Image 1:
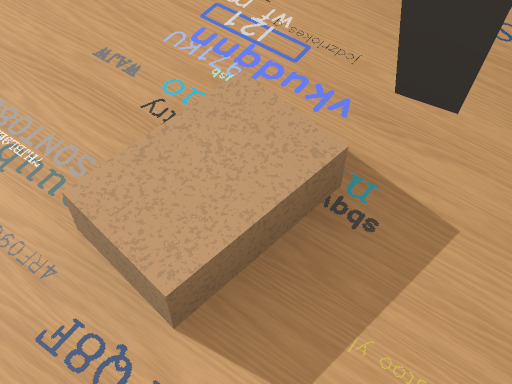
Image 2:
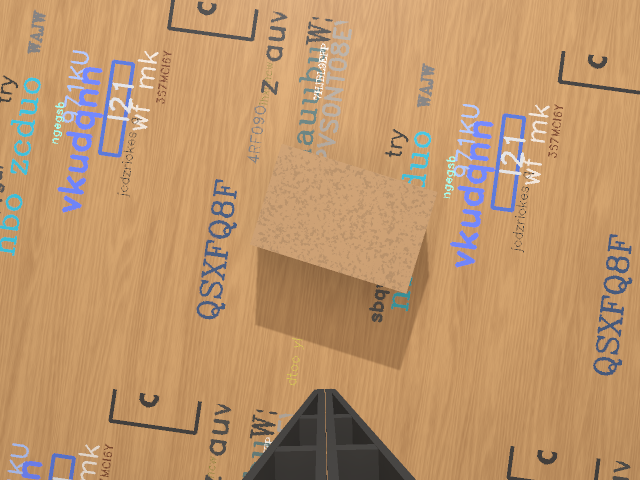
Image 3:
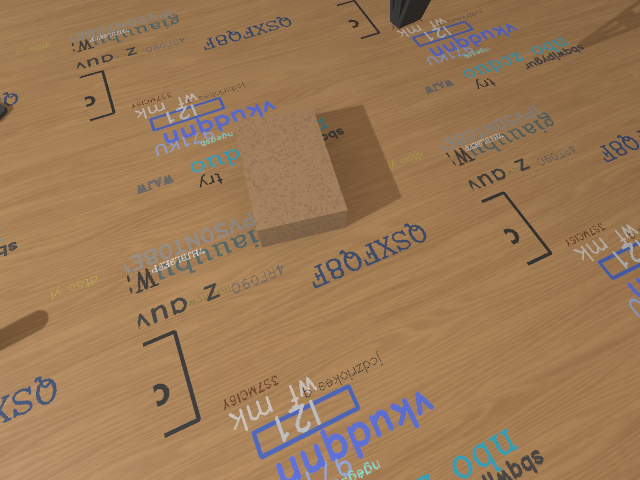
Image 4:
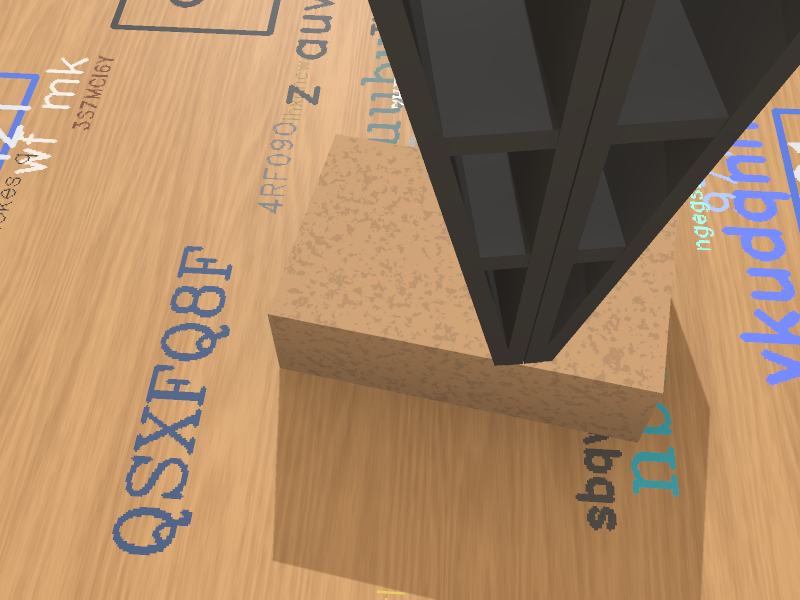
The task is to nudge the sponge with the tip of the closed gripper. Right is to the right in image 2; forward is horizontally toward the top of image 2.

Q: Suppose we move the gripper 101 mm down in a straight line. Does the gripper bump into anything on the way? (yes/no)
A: no
